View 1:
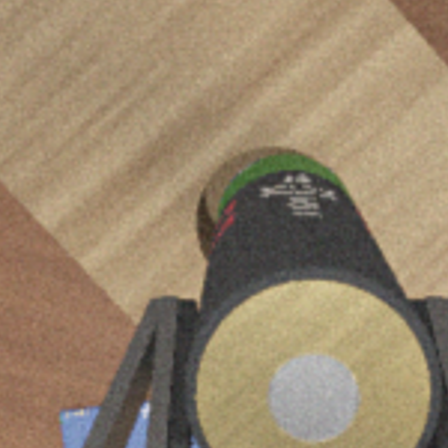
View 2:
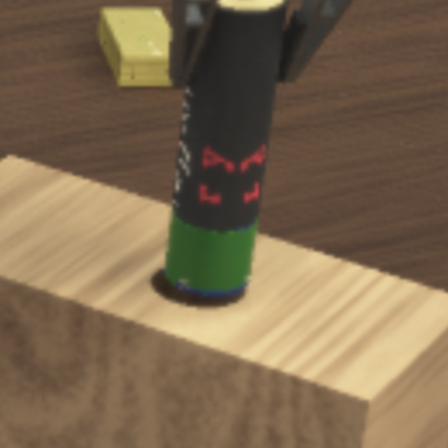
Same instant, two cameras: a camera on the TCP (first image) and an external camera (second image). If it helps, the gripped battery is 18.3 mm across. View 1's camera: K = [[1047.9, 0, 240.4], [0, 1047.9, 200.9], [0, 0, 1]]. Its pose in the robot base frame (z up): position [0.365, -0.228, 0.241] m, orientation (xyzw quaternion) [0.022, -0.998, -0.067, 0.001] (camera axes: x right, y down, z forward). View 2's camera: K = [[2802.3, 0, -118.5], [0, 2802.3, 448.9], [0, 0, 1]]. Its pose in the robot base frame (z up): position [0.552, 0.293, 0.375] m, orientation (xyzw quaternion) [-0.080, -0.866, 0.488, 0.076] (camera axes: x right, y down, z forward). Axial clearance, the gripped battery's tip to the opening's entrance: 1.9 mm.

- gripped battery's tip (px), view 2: (206, 276)
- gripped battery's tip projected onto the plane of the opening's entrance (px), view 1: (285, 220)
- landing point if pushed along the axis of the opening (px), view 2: (205, 284)
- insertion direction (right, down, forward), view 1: [0.00, -0.13, 0.99]
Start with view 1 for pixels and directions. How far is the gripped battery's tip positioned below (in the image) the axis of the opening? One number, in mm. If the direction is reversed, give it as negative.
-0.4
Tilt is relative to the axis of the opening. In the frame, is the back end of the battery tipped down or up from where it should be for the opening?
down
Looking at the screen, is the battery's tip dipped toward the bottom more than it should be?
No
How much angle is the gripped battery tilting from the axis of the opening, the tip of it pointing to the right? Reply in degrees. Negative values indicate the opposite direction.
1
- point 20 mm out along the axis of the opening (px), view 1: (277, 249)
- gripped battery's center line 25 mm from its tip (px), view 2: (220, 171)
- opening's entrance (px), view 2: (198, 285)
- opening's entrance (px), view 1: (271, 222)
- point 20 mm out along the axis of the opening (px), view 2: (209, 200)
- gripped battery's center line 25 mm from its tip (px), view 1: (292, 265)
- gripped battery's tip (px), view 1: (286, 222)
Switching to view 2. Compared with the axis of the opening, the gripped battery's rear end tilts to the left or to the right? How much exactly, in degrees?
0°
